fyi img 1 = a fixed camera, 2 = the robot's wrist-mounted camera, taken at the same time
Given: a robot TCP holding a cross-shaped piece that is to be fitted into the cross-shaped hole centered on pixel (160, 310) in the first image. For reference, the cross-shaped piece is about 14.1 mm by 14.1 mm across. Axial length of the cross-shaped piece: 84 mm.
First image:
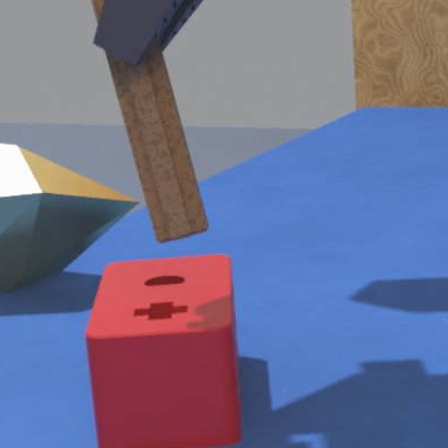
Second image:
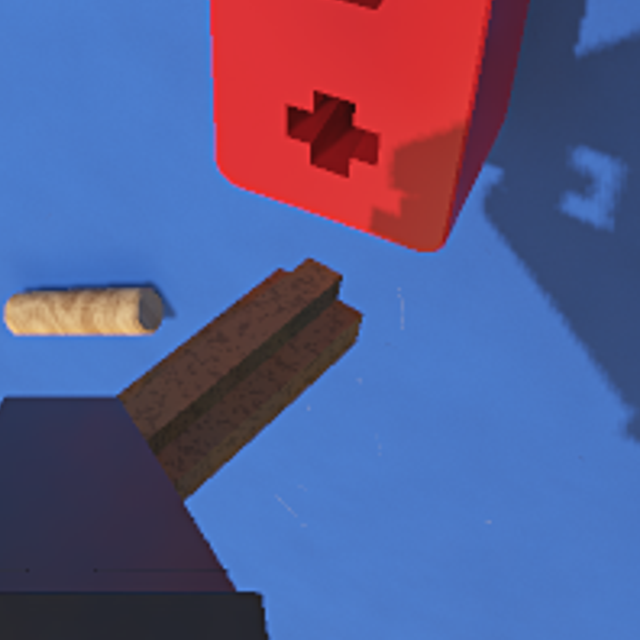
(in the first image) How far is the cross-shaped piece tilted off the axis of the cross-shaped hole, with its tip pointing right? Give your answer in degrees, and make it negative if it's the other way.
10
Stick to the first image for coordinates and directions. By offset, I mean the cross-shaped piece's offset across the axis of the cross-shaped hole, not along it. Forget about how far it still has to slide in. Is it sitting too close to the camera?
Yes
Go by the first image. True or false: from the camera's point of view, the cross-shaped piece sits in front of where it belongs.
True
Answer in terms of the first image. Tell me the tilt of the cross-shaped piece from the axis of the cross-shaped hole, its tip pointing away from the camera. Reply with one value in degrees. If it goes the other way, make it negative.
-13
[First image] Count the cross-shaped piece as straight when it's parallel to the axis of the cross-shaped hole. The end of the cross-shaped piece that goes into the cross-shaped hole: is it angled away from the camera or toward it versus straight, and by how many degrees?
Toward the camera, 13°
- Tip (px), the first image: [183, 237]
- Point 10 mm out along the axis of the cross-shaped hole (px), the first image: [157, 276]
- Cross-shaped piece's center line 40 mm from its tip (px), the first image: [144, 89]
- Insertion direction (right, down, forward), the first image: [0.08, 0.95, 0.31]
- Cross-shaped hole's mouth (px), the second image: [331, 135]
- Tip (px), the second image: [321, 302]
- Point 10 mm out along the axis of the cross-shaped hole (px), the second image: [305, 175]
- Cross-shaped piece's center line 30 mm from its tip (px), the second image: [190, 413]
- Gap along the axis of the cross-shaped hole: 23.1 mm
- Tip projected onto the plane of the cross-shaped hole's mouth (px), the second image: [380, 200]
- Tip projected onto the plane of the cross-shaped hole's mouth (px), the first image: [191, 319]
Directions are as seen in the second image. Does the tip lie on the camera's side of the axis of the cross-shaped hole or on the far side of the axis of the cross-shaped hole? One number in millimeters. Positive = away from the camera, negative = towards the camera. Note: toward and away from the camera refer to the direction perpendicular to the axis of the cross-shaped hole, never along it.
6.5
